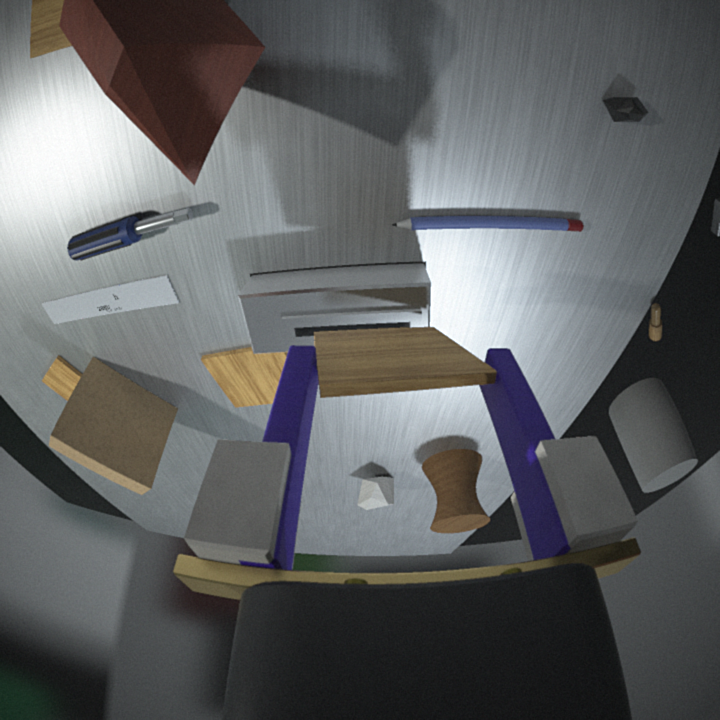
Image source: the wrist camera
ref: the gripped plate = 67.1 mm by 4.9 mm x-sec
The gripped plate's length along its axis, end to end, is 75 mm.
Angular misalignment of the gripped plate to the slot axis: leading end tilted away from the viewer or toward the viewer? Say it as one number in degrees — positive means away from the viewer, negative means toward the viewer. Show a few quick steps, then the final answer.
Leading end at (375, 333)
50 mm back along its center line: (397, 362)
If it were straight, that would be at (376, 393)
The difference has a component of 27.3 px toward the viewer
At about 1.82 px/mm, that's 27.3 / 1.82 = 15.0 mm
Its tail end leans asin(15.0 / 50) = 17° that way, so its leading end points away from the viewer
=> +17
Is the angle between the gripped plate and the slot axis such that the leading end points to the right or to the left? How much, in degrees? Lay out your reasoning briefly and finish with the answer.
Leading end at (375, 333)
50 mm back along its center line: (397, 362)
If it were straight, that would be at (376, 393)
The difference has a component of 18.9 px to the right
At about 2.33 px/mm, that's 18.9 / 2.33 = 8.1 mm
Its tail end leans asin(8.1 / 50) = 9° that way, so its leading end points to the left
=> 9 degrees left
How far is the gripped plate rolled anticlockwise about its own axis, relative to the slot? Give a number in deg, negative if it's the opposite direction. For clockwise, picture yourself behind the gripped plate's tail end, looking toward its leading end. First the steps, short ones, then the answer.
Across its leading end, its midline runs from (314, 336) to (433, 330)
Matched to the slot, that would run from (314, 341) to (433, 326)
So it's rolled about 4° clockwise
=> -4
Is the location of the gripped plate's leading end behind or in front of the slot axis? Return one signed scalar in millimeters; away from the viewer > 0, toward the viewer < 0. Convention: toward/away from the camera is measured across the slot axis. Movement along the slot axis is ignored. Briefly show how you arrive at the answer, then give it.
Leading end at (375, 333), slot at (351, 329)
Gap along the axis ≈ 12.5 mm
Pushed straight in, it lands at (375, 321)
Its miss has a component of 8.2 px toward the viewer
Scale that way ≈ 1.48 px/mm
Offset = 8.2 / 1.48 = 5.5 mm
=> -5.5
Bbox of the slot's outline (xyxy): [293, 321, 410, 337]
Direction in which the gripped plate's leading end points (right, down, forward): [-0.15, -0.32, 0.94]
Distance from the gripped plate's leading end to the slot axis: 14.4 mm
